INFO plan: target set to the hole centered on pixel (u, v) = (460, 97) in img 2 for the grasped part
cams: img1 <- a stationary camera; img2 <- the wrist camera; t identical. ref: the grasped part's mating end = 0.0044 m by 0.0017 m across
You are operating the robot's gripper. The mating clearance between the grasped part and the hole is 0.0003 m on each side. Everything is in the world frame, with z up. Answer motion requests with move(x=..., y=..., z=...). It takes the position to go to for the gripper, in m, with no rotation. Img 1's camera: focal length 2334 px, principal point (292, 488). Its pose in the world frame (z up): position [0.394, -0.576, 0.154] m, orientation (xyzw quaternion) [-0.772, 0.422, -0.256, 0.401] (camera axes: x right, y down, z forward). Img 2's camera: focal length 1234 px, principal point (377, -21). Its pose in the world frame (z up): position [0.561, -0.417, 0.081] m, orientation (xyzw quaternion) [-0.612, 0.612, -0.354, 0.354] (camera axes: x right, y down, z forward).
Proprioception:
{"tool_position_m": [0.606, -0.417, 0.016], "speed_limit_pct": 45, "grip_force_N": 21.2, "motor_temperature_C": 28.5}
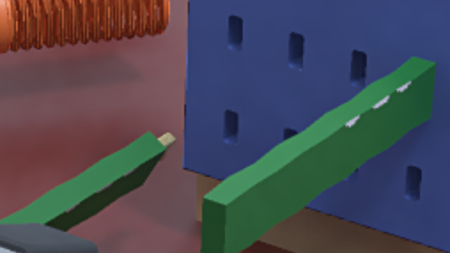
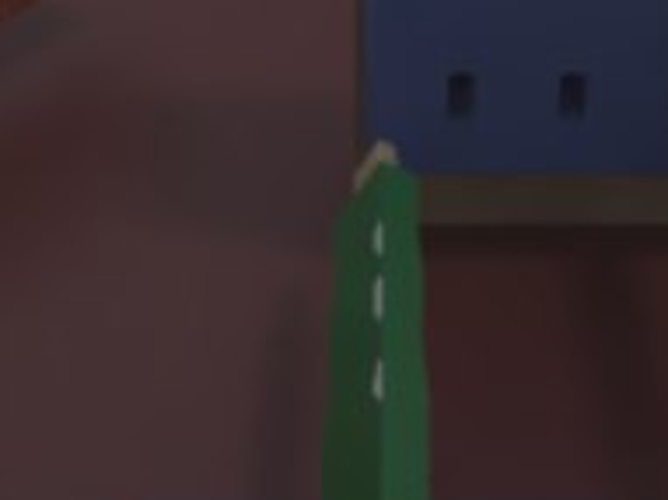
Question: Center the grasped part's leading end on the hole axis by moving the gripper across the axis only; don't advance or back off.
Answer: move(x=0.606, y=-0.424, z=0.019)

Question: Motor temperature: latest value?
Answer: 28.5 C

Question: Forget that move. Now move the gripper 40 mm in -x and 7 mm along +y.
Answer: move(x=0.566, y=-0.410, z=0.016)
